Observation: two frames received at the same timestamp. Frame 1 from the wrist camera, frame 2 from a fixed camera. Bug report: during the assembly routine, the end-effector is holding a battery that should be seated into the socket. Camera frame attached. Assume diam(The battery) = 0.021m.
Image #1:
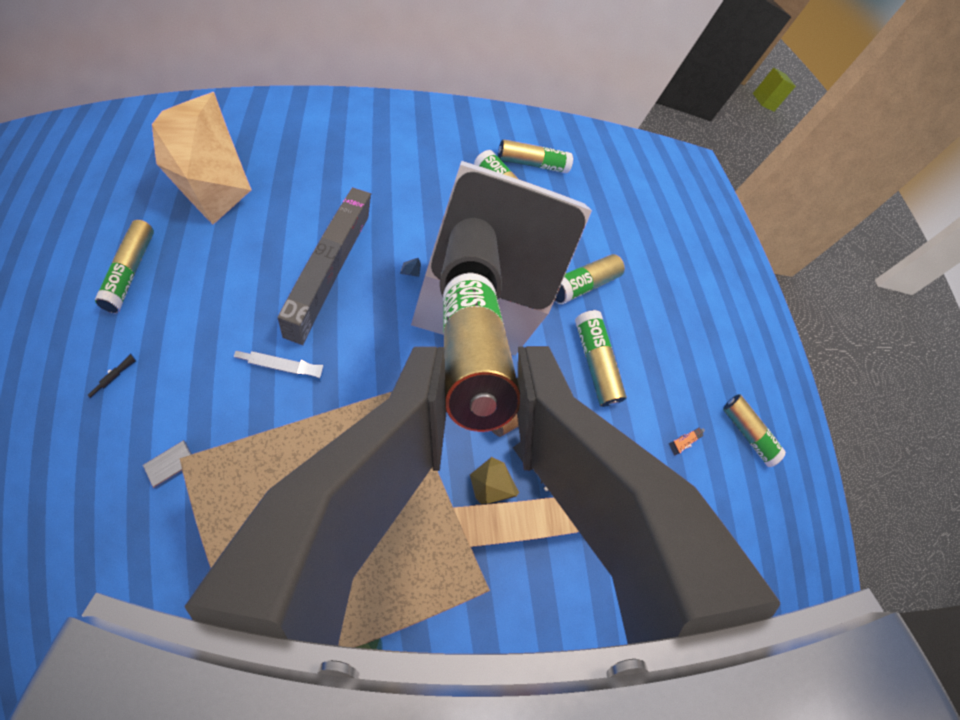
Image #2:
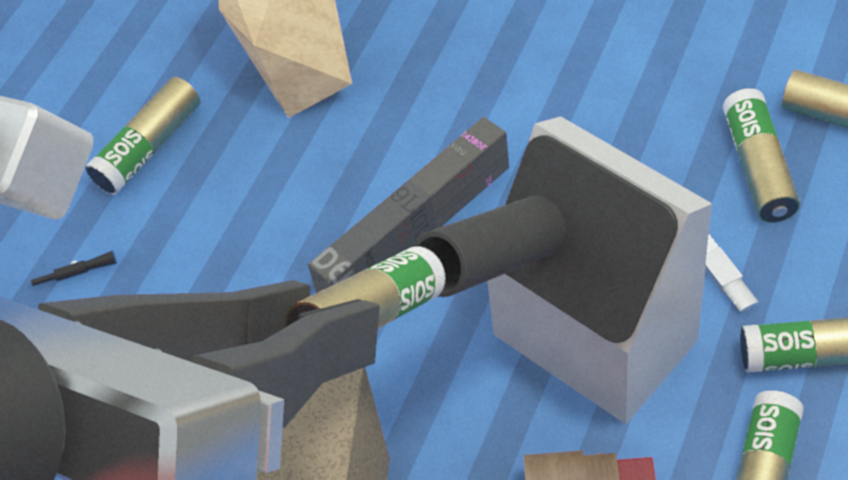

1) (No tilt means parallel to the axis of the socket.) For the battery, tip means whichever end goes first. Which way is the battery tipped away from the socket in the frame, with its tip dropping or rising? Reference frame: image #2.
rising
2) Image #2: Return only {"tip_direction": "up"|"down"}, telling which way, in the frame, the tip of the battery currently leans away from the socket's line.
{"tip_direction": "up"}
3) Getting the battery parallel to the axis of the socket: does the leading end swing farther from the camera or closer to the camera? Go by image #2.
Closer
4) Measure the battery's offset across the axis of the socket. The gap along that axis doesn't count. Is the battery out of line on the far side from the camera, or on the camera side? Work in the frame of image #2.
On the far side from the camera, 1 mm.
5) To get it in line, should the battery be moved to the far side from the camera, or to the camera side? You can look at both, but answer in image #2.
To the camera side, 1 mm.
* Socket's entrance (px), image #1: (470, 285)
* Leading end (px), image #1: (469, 297)
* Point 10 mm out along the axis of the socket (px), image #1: (470, 294)
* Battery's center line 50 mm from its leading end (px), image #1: (478, 364)
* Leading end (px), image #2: (421, 273)
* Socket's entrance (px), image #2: (437, 264)
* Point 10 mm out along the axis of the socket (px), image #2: (422, 270)
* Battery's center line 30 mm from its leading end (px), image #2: (376, 296)
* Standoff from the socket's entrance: 10 mm
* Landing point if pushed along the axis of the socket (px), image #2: (437, 267)
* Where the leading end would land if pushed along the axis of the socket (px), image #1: (470, 288)
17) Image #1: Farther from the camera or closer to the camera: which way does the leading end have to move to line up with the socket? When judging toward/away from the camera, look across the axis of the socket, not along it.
Closer
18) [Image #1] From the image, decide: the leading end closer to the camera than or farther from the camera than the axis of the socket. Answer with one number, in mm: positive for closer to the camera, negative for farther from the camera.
-1
